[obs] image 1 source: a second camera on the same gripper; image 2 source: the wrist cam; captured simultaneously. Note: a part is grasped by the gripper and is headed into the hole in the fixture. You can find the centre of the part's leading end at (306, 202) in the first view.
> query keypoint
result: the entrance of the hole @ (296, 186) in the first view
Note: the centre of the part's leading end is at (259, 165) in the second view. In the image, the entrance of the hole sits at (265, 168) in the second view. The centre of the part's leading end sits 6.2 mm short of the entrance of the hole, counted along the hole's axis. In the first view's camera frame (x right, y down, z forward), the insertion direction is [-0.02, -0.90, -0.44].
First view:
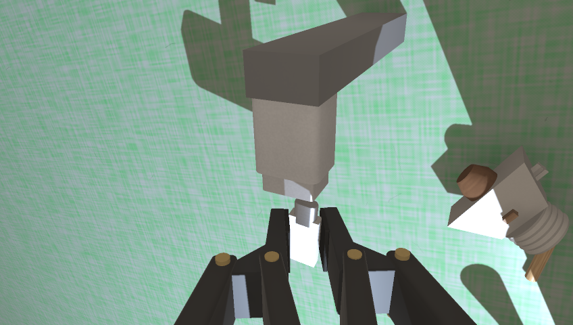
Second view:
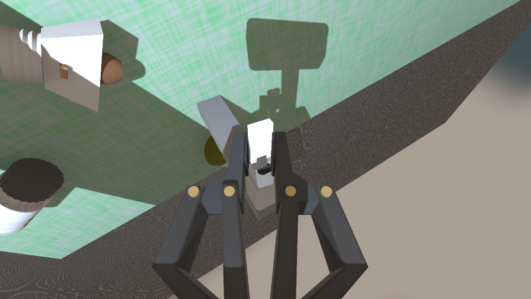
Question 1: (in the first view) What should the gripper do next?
Tilt the part's back end 3 degrees right and 9 degrees to the near side, pivoting on its tip. Shift the part 3.9 mm left and 1.4 mm to the far side. Then guide it straight in.
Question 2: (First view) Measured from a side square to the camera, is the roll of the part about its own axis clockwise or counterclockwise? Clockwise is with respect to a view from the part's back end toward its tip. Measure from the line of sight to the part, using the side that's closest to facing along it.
counterclockwise
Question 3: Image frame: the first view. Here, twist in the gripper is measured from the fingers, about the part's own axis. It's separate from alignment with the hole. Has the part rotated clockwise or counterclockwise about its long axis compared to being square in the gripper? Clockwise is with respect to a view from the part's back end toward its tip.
counterclockwise
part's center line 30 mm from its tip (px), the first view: (302, 256)
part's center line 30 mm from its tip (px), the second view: (260, 125)
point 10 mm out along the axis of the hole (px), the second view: (265, 159)
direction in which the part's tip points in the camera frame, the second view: [-0.02, 0.72, 0.69]
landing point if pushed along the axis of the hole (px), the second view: (259, 170)
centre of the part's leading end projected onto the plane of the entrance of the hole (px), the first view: (306, 187)
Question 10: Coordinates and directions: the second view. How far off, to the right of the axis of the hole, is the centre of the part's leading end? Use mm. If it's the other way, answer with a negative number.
-3.8
